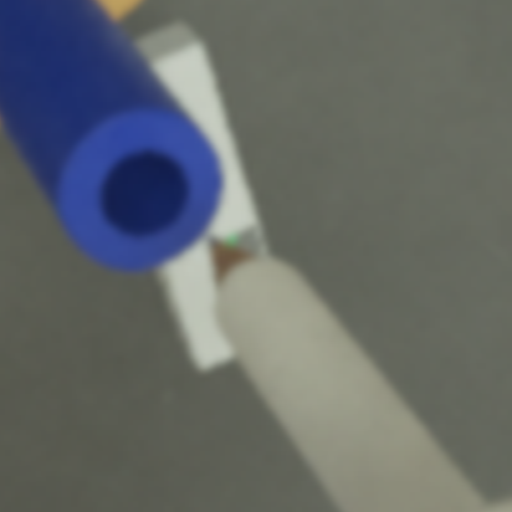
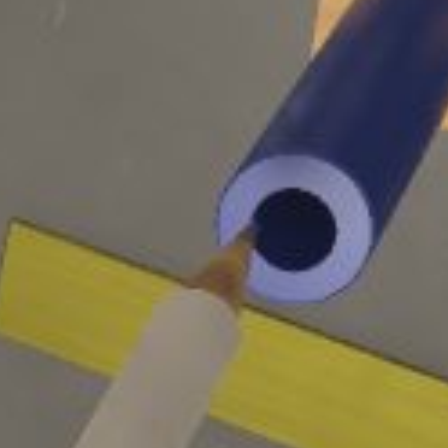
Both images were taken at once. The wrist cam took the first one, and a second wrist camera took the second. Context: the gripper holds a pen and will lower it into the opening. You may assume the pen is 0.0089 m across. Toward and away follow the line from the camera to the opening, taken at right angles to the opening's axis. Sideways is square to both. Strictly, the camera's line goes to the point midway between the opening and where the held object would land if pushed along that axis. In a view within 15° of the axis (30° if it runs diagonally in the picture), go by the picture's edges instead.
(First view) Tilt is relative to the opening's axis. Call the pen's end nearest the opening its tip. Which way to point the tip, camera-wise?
Toward the camera.

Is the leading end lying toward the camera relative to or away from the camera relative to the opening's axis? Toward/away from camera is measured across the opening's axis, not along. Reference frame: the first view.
away

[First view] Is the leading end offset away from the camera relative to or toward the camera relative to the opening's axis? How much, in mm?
away, 3.7 mm
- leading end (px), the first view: (210,238)
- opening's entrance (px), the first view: (144,193)
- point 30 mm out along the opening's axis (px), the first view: (244,336)
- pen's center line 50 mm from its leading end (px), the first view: (374,458)
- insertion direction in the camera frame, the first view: [-0.40, -0.59, 0.70]
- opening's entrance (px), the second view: (292,230)
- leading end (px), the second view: (254,224)
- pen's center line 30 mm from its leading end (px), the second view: (153,406)
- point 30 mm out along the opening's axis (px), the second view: (207,373)
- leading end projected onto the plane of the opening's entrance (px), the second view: (275,191)
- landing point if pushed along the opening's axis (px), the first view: (185,204)
